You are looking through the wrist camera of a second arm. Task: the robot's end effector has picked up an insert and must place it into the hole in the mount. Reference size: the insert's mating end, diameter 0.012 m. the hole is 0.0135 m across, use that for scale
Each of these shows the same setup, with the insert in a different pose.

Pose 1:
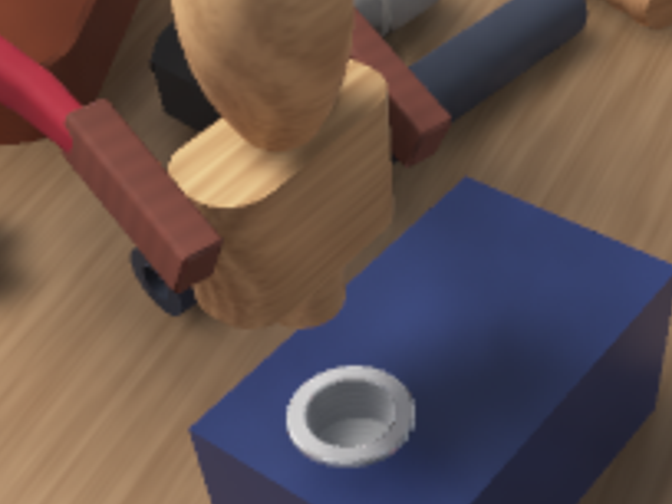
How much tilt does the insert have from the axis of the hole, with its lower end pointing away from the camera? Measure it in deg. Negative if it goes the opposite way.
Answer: +0.9
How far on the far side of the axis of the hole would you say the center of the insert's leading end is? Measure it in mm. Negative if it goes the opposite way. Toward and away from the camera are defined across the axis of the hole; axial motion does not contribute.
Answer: +6
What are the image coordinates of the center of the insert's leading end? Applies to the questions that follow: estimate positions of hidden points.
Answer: (303, 299)

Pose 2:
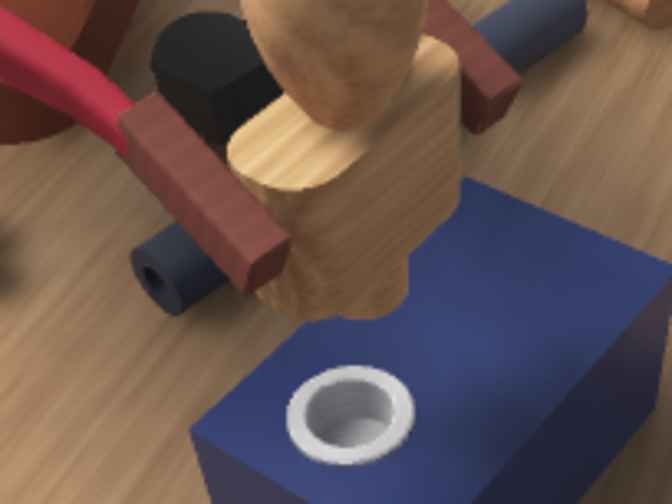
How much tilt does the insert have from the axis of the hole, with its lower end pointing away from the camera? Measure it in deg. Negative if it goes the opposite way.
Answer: +0.9
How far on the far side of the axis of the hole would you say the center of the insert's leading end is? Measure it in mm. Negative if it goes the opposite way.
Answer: -1
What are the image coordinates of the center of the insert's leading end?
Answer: (364, 289)

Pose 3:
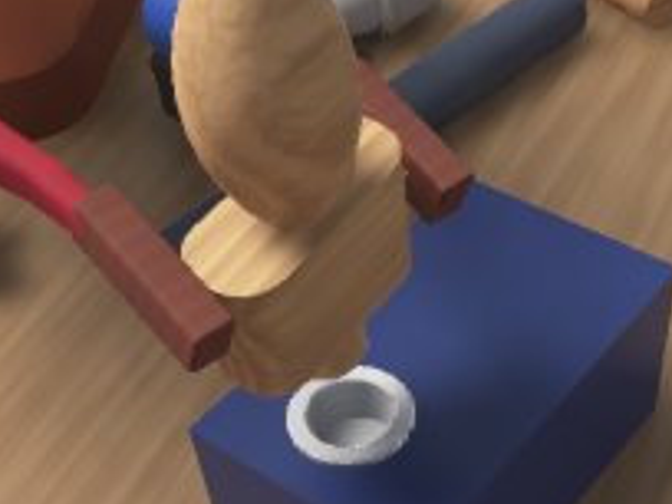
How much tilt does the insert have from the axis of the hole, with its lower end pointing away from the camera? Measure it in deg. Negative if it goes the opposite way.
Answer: +6.1
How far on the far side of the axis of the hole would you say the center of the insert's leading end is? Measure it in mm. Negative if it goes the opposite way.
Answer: 0
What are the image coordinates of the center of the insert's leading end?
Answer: (325, 348)

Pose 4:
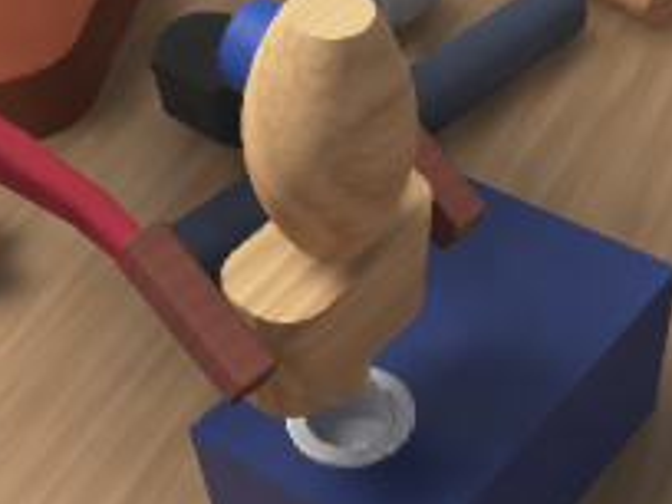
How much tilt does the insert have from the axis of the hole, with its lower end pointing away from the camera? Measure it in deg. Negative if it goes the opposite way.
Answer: +6.3
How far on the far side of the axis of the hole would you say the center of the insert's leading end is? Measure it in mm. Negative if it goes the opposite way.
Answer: +1
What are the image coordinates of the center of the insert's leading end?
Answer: (329, 374)
